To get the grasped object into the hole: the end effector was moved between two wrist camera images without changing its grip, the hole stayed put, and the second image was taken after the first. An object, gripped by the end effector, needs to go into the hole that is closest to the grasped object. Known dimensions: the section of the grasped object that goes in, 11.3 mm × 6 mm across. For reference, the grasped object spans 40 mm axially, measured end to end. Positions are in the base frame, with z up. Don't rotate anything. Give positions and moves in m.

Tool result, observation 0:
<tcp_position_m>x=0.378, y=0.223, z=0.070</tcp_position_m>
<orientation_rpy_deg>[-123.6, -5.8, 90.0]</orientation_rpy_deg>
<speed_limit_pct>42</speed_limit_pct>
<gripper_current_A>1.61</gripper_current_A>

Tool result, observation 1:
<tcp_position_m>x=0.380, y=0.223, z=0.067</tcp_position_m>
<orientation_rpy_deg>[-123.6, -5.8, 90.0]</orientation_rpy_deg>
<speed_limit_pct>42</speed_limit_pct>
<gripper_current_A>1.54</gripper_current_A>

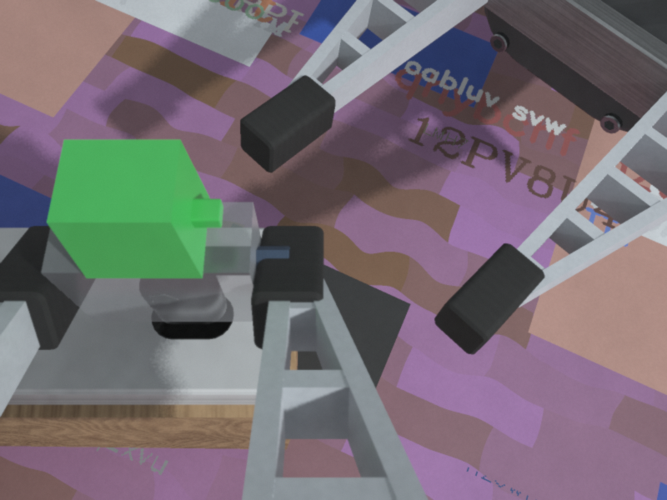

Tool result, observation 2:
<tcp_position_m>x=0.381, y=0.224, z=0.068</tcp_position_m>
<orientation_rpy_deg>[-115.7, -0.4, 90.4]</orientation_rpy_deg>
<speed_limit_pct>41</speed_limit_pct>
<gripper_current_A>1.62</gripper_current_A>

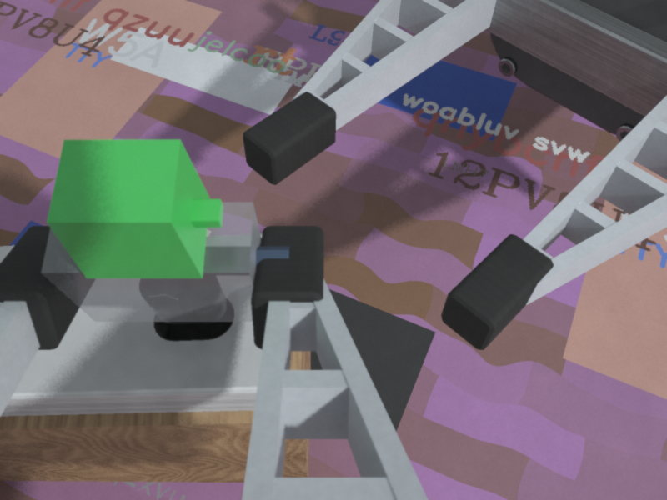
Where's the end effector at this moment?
x=0.381, y=0.224, z=0.068
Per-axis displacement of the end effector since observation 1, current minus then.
x=0.001, y=0.001, z=0.001
